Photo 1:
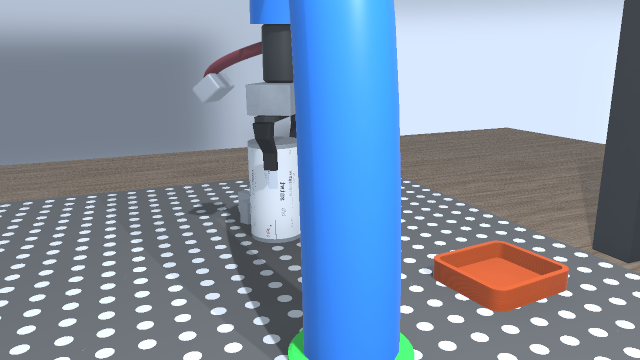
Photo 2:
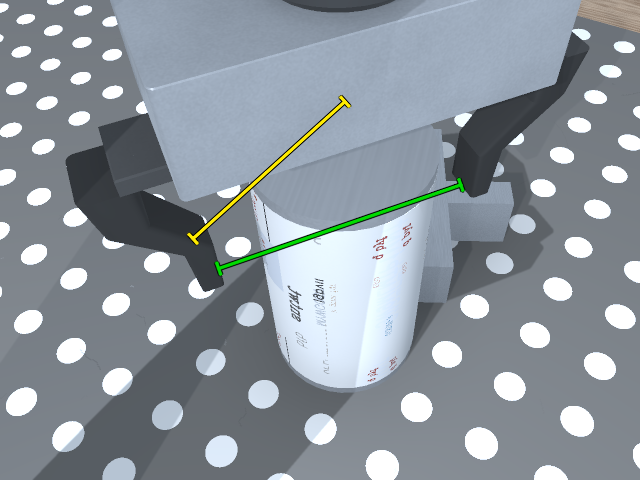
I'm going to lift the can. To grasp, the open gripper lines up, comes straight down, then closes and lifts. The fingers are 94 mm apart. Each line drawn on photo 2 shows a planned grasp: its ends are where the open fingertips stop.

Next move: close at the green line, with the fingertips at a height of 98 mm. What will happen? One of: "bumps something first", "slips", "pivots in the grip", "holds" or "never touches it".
holds
